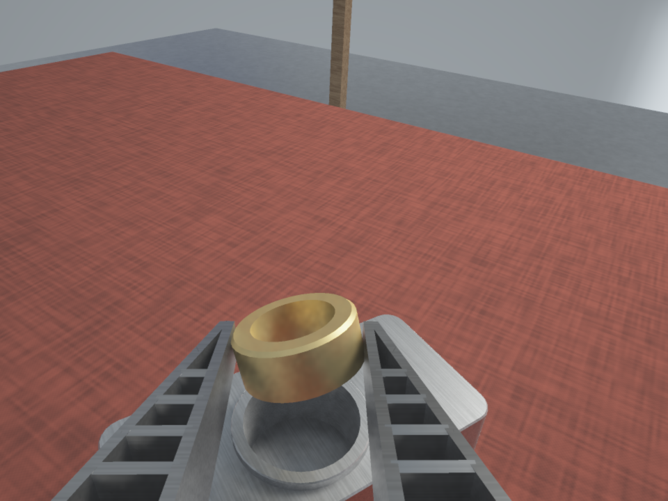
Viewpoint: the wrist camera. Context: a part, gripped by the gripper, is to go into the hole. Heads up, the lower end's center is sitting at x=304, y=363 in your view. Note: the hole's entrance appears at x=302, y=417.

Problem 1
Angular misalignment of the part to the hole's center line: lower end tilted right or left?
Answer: right
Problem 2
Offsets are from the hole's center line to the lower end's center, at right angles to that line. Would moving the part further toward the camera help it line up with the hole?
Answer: No
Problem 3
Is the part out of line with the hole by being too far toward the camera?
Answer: Yes
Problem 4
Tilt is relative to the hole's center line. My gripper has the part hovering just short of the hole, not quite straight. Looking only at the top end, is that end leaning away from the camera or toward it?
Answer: Away from the camera.
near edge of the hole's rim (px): x=301, y=471
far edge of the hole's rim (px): x=303, y=372
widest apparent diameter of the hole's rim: 117 px
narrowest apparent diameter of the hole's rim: 98 px
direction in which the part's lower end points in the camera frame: [0.21, 0.93, 0.30]
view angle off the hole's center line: 37 deg
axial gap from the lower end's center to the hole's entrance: 26.6 mm
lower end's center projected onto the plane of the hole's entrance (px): x=303, y=420
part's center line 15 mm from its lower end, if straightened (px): x=305, y=326
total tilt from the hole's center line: 21 deg
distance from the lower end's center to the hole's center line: 1.1 mm
